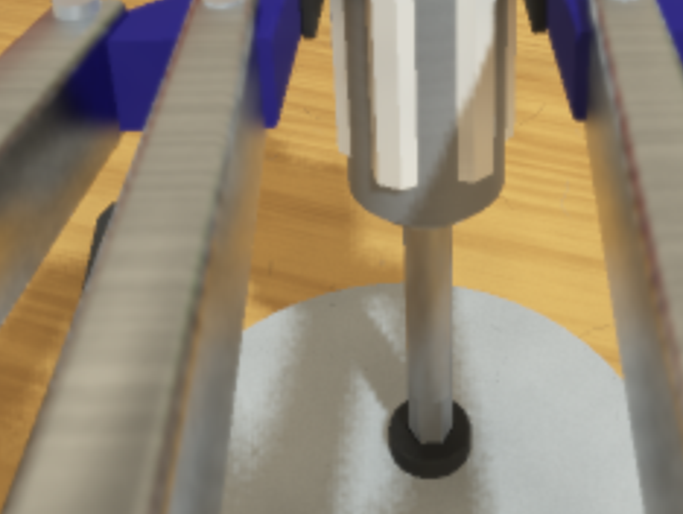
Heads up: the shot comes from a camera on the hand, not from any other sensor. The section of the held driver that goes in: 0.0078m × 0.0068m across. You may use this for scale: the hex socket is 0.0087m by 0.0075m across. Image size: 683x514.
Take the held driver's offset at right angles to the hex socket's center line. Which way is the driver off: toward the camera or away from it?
Toward the camera, 2.0 mm.
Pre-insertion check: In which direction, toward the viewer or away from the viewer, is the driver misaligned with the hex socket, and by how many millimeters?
Toward the viewer, 2.0 mm
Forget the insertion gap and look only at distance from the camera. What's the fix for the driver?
Move it away from the camera.
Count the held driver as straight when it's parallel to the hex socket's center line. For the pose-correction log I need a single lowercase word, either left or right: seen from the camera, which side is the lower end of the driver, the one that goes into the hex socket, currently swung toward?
right
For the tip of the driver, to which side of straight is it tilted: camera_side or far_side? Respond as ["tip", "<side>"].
["tip", "far_side"]
